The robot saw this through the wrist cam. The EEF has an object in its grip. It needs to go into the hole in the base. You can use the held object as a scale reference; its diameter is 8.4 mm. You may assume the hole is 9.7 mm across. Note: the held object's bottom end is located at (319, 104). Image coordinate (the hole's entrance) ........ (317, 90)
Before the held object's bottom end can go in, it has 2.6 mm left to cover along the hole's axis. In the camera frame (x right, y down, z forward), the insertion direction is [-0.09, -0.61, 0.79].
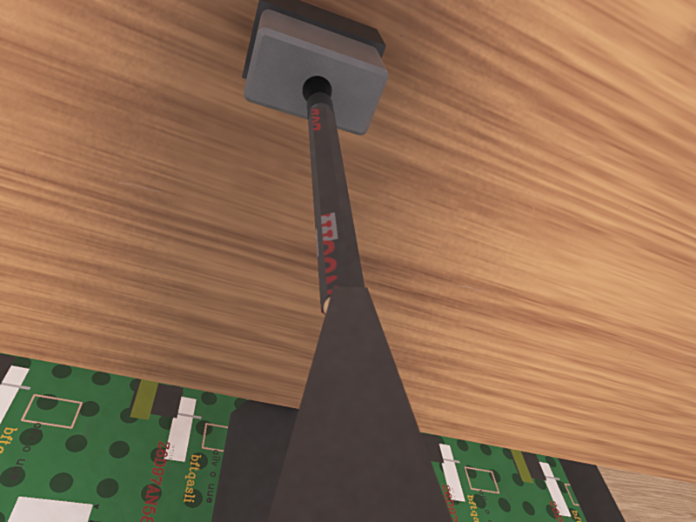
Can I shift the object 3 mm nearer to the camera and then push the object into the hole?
Yes. It's already straight, so go ahead.
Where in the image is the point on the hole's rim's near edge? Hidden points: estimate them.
(315, 75)
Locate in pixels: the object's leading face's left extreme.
(309, 105)
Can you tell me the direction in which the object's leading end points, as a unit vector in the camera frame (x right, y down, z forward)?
[-0.09, -0.63, 0.77]
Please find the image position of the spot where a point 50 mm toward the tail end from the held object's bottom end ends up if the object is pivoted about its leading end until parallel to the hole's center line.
(328, 178)
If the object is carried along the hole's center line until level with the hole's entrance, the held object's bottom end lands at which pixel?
(319, 101)
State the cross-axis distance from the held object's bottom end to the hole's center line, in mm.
3 mm
